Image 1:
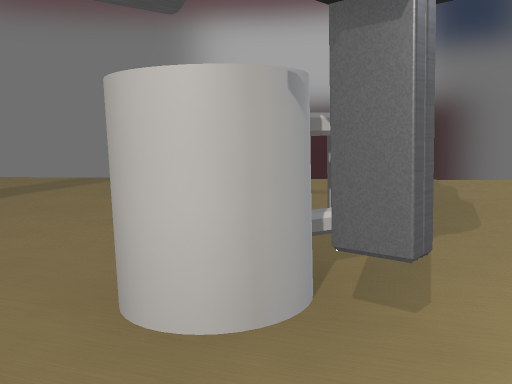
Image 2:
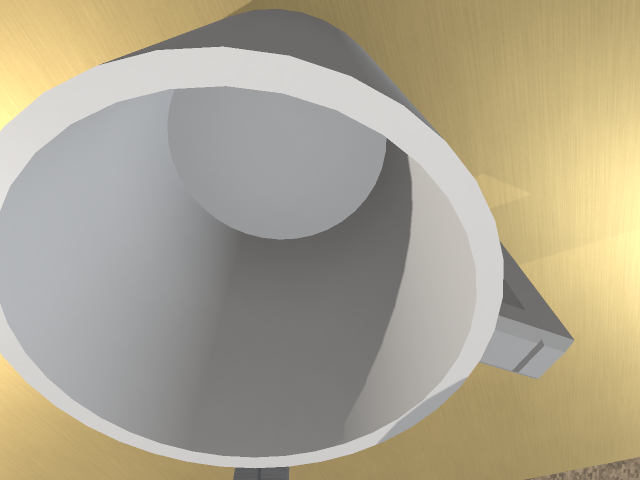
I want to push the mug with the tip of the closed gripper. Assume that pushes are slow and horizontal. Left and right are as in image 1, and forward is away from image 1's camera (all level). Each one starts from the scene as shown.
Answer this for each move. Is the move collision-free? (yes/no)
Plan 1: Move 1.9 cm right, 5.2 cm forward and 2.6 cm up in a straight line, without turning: yes
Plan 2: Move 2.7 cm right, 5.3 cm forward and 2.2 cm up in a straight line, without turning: yes
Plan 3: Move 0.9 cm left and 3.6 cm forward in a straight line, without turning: no
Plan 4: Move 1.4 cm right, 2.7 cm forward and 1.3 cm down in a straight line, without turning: yes
